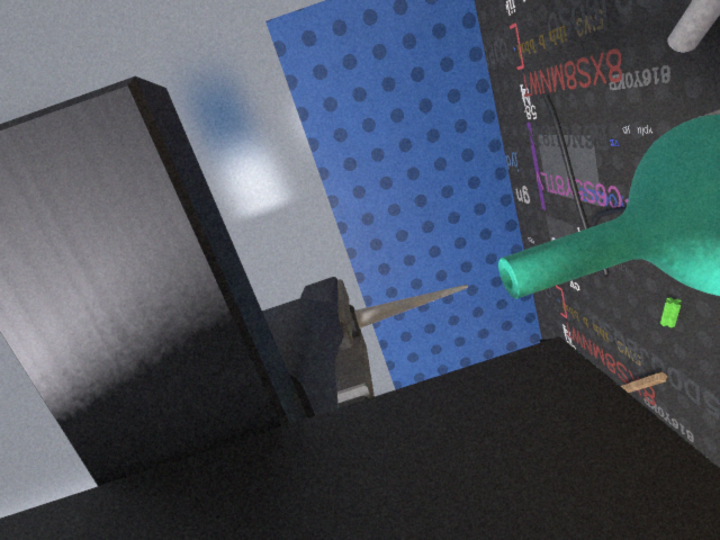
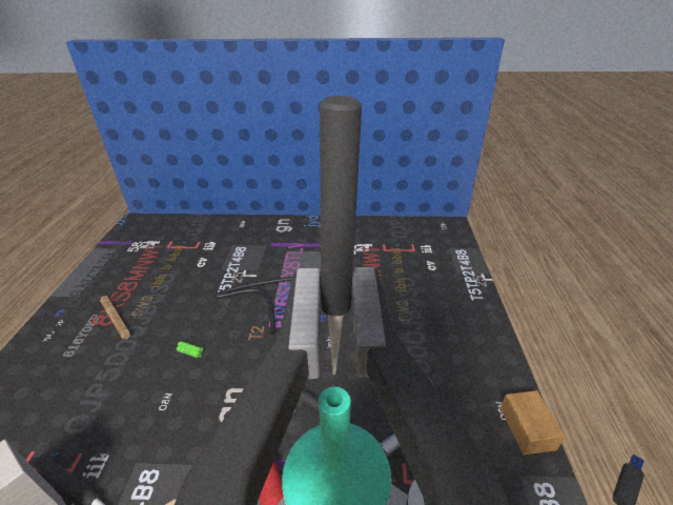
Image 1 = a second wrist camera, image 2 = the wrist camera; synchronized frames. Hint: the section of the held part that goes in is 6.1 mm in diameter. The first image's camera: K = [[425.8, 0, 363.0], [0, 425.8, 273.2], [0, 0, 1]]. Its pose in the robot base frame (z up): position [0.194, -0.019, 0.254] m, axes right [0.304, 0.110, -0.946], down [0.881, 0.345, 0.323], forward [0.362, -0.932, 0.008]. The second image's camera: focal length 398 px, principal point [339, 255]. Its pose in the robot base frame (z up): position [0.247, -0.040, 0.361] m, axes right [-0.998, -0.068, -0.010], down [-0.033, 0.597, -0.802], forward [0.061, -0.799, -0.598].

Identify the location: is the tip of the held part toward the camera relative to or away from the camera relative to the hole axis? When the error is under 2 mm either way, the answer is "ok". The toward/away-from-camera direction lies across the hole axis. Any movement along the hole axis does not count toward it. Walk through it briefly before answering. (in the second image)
The second image: leading end at [334, 373], hole at [334, 399]
The first image: leading end at [467, 286], hole at [507, 278]
Let g be the gap along the axis, d the offset away from the second image's camera, and s the offset to the right in the second image
s ≈ 0.2 mm
In the second image it looks 10.2 mm out along the axis: 0.55 g + 0.83 d = 10.2
In the first image it looks 12.3 mm out along the axis: 0.96 g + 0.27 d - 0.11 s = 12.3
Solving: g = 11.5 mm, d = 4.7 mm
Answer: away

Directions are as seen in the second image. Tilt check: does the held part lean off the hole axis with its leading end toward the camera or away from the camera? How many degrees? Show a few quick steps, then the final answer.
Leading end at [334, 373]
50 mm back along its center line: [336, 279]
If it were straight, that would be at [331, 280]
The difference has a component of 0.9 px away from the camera
At about 1.92 px/mm, that's 0.9 / 1.92 = 0.5 mm
Its back end leans asin(0.5 / 50) = 1° that way, so its leading end points toward the camera
Answer: toward, 1 degree

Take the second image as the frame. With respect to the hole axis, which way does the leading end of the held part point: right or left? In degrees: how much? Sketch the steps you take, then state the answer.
Leading end at [334, 373]
50 mm back along its center line: [336, 279]
If it were straight, that would be at [331, 280]
The difference has a component of 5.1 px right
At about 2.97 px/mm, that's 5.1 / 2.97 = 1.7 mm
Its back end leans asin(1.7 / 50) = 2° that way, so its leading end points left
Answer: left, 2 degrees
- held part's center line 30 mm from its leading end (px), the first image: [378, 312]
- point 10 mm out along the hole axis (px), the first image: [477, 289]
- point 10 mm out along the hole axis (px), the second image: [334, 385]
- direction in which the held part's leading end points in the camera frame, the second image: [-0.02, 0.81, 0.59]
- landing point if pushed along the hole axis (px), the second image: [334, 390]
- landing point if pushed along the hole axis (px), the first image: [501, 274]

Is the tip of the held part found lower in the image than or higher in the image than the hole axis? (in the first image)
higher

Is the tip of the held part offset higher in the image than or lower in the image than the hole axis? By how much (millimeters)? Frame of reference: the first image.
higher, 1.9 mm
